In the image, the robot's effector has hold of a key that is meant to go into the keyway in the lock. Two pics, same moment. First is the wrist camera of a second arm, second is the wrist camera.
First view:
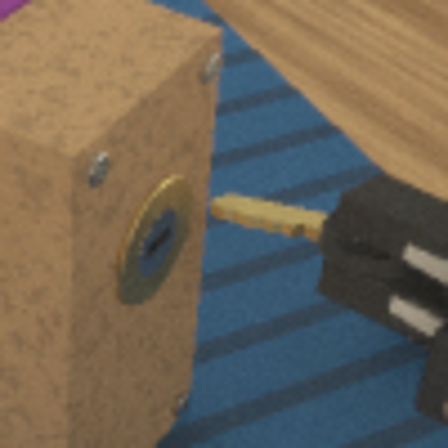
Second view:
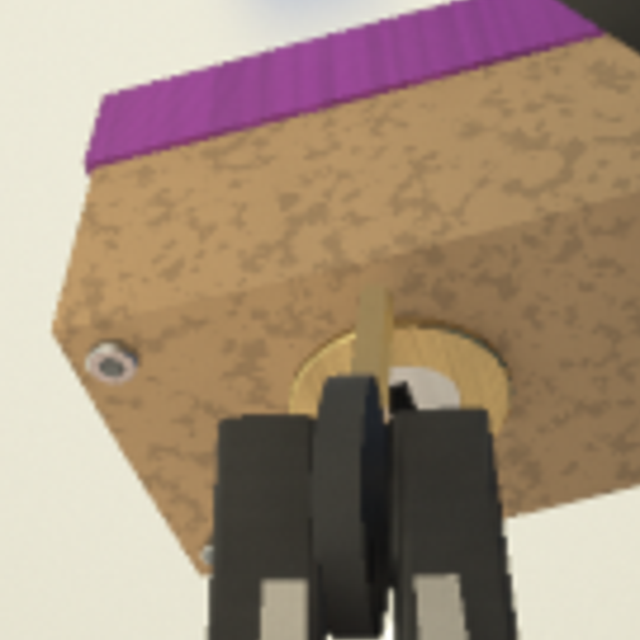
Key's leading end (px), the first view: (212, 205)
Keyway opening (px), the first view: (158, 242)
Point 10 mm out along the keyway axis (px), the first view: (205, 262)
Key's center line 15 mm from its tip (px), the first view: (286, 221)
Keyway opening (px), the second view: (402, 407)
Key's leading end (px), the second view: (380, 301)
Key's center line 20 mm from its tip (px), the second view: (367, 415)
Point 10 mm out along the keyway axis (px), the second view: (408, 471)
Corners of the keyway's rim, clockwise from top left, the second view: (379, 386), (407, 380), (423, 427), (397, 432)
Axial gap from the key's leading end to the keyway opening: 1.6 mm
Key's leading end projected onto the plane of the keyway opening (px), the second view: (379, 292)
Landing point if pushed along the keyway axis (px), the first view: (205, 202)
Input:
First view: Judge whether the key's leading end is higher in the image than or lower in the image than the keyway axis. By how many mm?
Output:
Higher, 10.4 mm
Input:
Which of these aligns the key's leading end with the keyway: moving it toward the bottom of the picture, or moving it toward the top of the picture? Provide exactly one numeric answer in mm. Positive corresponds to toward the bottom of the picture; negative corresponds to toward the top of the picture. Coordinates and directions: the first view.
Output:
10.4
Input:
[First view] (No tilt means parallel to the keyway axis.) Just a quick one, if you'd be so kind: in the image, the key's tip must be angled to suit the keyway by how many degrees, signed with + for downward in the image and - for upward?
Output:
-10°
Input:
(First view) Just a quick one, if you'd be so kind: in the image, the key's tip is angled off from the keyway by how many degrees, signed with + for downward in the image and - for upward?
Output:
+10°
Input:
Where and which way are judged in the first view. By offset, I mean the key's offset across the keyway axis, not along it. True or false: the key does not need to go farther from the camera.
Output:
True
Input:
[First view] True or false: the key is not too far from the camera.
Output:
False
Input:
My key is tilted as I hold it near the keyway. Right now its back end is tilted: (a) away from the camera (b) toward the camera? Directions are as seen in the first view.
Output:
a
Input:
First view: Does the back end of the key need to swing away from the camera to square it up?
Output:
No
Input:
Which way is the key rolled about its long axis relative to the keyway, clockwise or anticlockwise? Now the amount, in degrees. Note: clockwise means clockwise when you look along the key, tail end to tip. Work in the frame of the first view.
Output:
Clockwise, 9 deg
